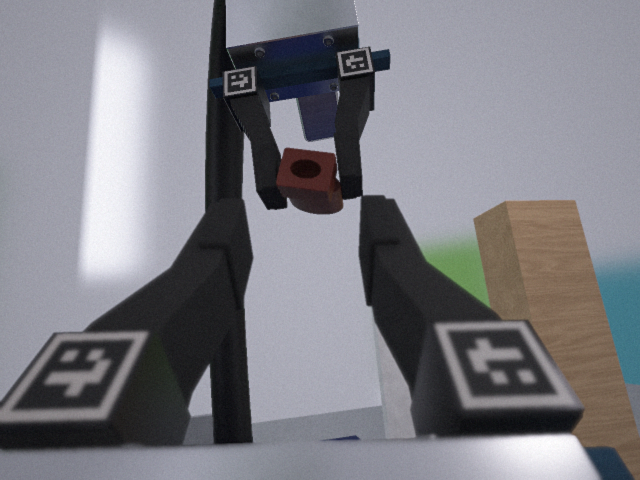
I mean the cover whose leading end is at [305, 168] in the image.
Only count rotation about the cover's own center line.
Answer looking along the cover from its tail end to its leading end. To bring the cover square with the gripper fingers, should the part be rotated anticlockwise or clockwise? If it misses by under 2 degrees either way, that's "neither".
Clockwise
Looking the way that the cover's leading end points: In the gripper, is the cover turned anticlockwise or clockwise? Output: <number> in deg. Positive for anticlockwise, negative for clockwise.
17
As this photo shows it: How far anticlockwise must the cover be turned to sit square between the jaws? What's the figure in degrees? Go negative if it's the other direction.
17
